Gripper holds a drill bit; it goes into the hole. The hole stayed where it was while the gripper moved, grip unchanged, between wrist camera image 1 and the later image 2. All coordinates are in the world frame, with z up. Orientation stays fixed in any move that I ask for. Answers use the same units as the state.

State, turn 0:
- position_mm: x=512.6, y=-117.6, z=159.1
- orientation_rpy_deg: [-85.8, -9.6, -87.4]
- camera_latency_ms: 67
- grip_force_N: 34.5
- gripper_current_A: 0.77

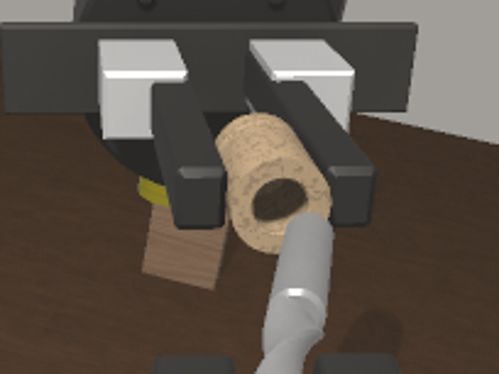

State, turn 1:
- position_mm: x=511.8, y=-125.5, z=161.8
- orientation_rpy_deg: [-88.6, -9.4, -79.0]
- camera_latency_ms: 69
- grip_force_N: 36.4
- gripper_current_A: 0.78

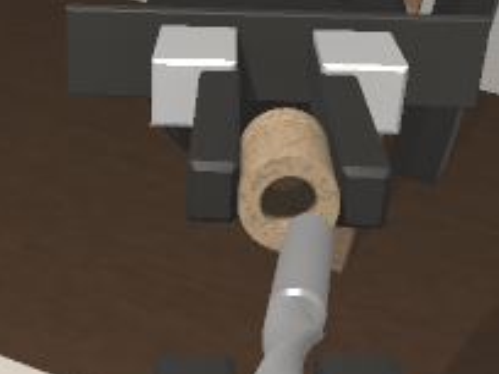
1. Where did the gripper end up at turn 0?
x=512.6, y=-117.6, z=159.1

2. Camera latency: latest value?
69 ms

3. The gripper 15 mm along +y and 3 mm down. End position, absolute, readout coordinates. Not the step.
x=511.8, y=-110.5, z=158.8
